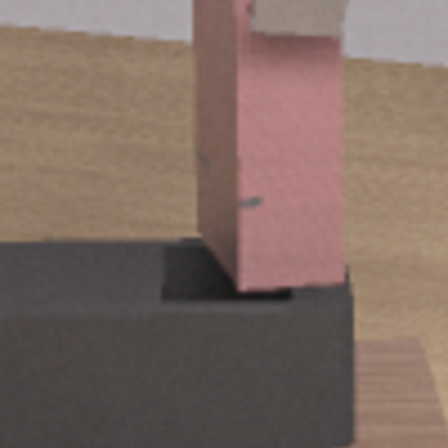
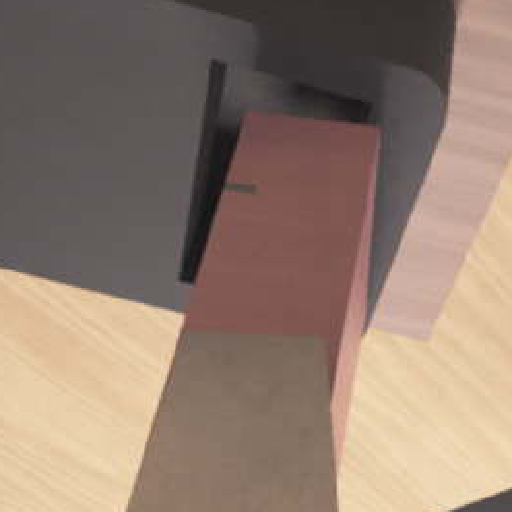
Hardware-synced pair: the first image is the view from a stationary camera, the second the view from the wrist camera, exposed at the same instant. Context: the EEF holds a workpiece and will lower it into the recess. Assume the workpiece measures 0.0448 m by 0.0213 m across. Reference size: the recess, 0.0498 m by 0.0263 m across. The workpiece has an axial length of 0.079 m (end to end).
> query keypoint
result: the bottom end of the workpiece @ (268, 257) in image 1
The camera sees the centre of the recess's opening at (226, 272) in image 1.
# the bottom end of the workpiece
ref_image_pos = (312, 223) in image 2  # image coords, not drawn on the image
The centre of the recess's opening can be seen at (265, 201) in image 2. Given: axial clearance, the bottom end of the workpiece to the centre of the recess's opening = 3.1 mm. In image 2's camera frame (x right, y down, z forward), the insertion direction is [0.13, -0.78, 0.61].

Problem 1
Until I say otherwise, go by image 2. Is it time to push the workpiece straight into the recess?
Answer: Not yet. Tilt the workpiece's rear end 3 degrees to the near side, pivoting on its leading end. Twist it 11 degrees clockwise, as seen from its rear end. Move the workpiece 8.8 mm left. Then slide it straight in.
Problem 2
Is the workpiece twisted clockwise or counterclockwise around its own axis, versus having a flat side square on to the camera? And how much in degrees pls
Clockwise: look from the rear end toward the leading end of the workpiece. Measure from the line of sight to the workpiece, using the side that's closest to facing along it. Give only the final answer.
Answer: counterclockwise, 9 degrees
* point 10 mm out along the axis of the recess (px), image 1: (225, 225)
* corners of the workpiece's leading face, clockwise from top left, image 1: (197, 232), (293, 225), (344, 283), (240, 291)
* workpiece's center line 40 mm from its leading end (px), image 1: (265, 69)
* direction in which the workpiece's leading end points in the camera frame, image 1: [0.02, 0.99, 0.17]
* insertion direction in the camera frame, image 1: [0.01, 0.99, 0.11]
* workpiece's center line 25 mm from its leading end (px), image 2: (288, 329)
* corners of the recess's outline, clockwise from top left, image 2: (211, 58), (373, 103), (308, 314), (178, 281)
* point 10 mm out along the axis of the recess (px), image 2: (256, 238)
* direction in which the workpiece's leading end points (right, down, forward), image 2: [0.14, -0.81, 0.57]
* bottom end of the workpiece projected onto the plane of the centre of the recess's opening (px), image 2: (314, 212)
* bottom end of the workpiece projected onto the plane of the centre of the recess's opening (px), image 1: (268, 271)
